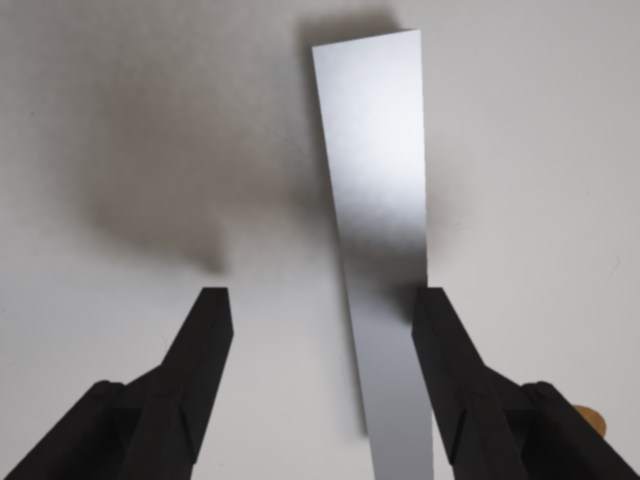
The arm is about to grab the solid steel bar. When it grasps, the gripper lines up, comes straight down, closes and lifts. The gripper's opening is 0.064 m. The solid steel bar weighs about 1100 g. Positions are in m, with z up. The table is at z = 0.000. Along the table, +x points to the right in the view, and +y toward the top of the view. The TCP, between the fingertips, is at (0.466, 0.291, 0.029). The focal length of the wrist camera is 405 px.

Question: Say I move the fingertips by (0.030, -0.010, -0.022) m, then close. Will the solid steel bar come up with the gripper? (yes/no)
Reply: yes

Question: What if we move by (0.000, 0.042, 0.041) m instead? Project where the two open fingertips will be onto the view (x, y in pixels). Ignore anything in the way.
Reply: (172, 274) and (474, 275)

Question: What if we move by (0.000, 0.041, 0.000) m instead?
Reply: (217, 204) and (428, 204)
